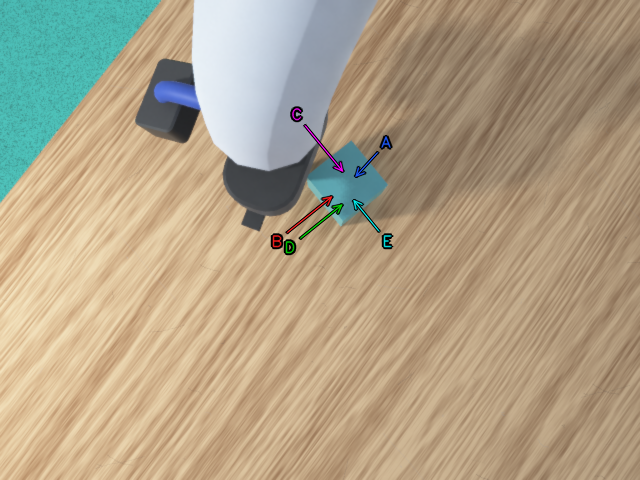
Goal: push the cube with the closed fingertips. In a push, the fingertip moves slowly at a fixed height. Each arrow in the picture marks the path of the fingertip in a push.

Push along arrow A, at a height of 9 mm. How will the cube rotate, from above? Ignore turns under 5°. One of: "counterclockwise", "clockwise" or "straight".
straight
